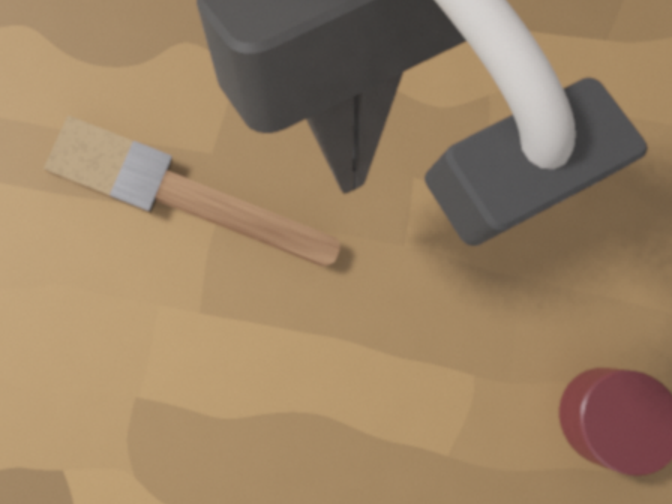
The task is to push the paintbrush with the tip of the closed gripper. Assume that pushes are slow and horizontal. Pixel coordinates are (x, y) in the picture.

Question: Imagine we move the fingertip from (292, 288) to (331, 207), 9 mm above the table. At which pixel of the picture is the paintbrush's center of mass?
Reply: (171, 189)

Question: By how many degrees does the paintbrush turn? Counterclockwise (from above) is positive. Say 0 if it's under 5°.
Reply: 18
